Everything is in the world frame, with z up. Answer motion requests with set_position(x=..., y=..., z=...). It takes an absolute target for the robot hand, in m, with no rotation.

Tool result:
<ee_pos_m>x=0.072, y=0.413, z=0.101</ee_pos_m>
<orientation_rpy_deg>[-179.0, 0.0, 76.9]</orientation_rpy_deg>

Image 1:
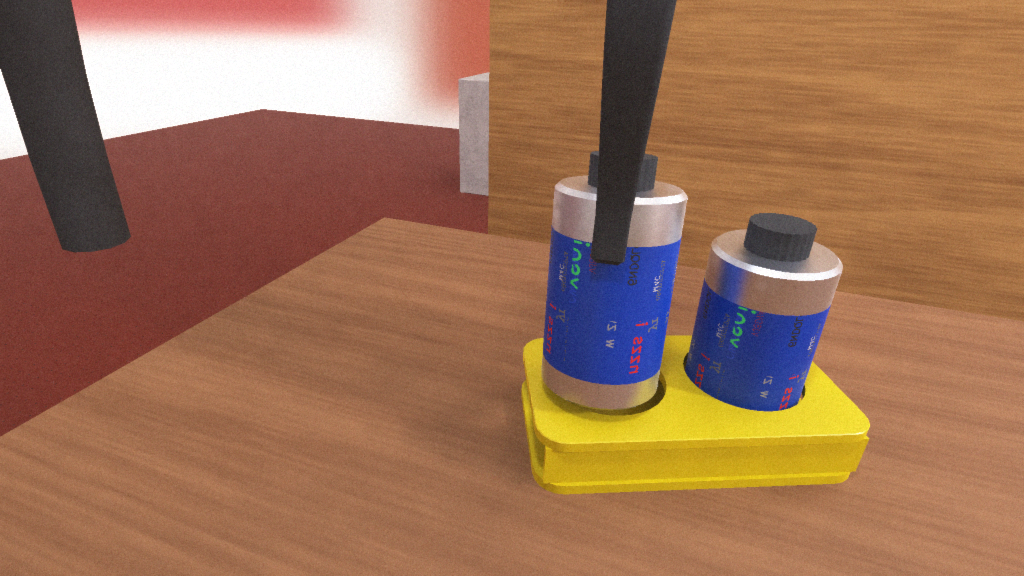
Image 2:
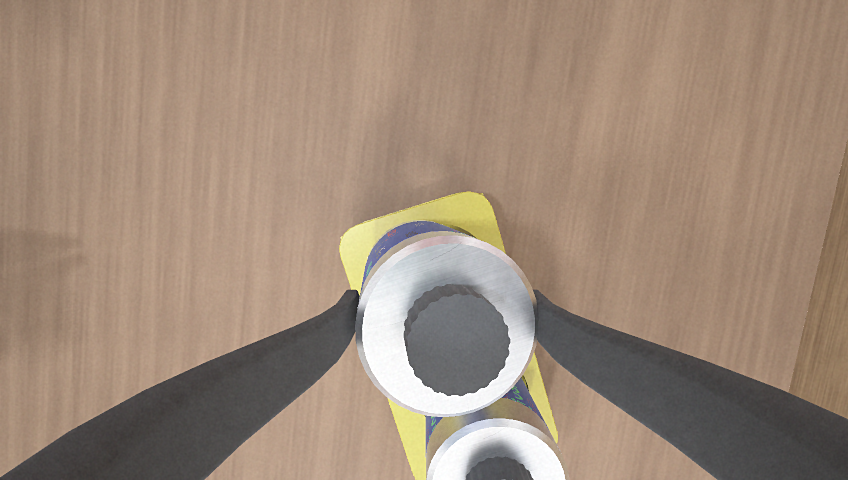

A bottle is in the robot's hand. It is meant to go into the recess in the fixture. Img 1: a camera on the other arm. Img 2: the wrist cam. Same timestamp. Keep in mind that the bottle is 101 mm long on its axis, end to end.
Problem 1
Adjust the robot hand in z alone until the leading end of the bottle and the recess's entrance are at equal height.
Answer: set_position(x=0.072, y=0.413, z=0.097)
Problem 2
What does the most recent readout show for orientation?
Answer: [-179.0, 0.0, 76.9]
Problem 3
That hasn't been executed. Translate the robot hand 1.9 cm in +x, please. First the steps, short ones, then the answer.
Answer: Now at x=0.072, y=0.413, z=0.101
Move by x=0.019, y=0.000, z=0.000
x: 0.072 + 0.019 = 0.091
y: 0.413 + 0.000 = 0.413
z: 0.101 + 0.000 = 0.101
Answer: set_position(x=0.091, y=0.413, z=0.101)
